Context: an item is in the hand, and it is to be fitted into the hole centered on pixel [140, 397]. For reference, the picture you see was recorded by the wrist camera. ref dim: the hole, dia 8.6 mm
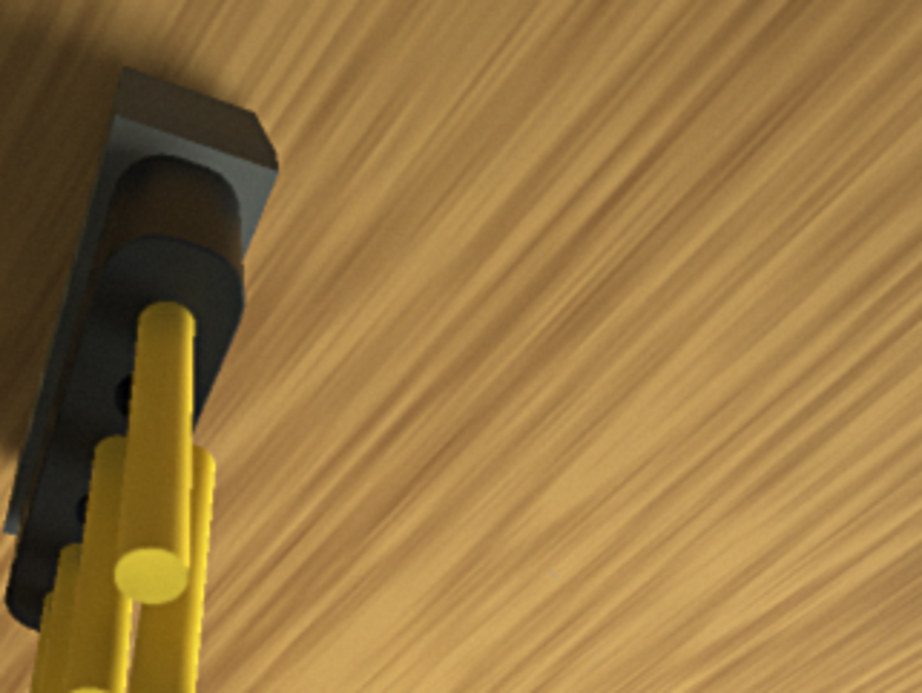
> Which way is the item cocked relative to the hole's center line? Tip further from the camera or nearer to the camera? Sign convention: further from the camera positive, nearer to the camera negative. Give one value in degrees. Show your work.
If it were straight, the item would be seen about 36° from end-on
It's seen about 36° from end-on
Its rear end leans 36 - 36 = 0°
=> 0
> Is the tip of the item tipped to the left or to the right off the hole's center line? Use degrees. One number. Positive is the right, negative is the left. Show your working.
Tip at x=188, y=466
30 mm back along its center line: x=172, y=603
If it were straight, that would be at x=185, y=603
The difference has a component of 13.6 px to the left
At about 7.7 px/mm, that's 13.6 / 7.7 = 1.8 mm
Its rear end leans asin(1.8 / 30) = 3° that way, so its tip points to the right
=> 3
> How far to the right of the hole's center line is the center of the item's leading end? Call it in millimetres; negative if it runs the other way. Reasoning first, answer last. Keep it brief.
Tip at x=188, y=466, hole at x=140, y=397
Gap along the axis ≈ 10.0 mm
Pushed straight in, it lands at x=189, y=429
Its miss has a component of 50.0 px to the right
Scale that way ≈ 6.38 px/mm
Offset = 50.0 / 6.38 = 7.8 mm
=> 7.8
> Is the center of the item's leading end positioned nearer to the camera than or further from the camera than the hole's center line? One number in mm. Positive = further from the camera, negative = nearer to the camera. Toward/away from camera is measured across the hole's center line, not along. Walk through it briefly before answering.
Tip at x=188, y=466, hole at x=140, y=397
Gap along the axis ≈ 10.0 mm
Pushed straight in, it lands at x=189, y=429
Its miss has a component of 29.4 px further from the camera
Scale that way ≈ 5.56 px/mm
Offset = 29.4 / 5.56 = 5.3 mm
=> 5.3
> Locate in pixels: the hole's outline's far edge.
x=140, y=421
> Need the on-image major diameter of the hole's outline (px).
55 px
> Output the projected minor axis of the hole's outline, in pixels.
48 px
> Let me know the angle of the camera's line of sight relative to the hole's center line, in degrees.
32 degrees
